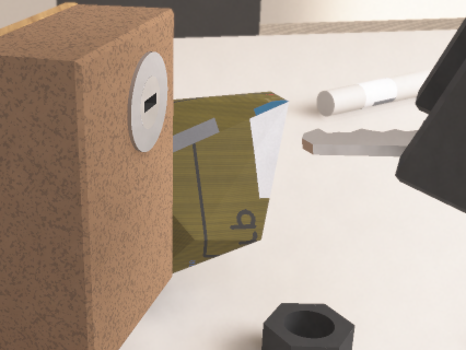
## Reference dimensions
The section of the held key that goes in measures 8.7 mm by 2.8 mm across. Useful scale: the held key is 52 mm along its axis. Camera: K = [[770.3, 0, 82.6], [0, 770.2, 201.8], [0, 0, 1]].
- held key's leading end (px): (303, 140)
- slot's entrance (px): (150, 102)
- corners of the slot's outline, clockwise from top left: (144, 101), (156, 92), (156, 103), (144, 113)
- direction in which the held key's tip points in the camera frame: [-0.90, -0.05, 0.43]
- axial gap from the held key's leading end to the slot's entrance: 44.5 mm
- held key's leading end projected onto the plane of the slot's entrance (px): (131, 121)
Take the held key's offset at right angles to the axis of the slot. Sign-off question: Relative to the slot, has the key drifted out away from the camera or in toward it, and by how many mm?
In toward the camera, 12.5 mm
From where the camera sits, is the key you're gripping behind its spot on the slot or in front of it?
In front
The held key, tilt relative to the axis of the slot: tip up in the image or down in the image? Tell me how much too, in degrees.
6° down
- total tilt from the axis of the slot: 6°
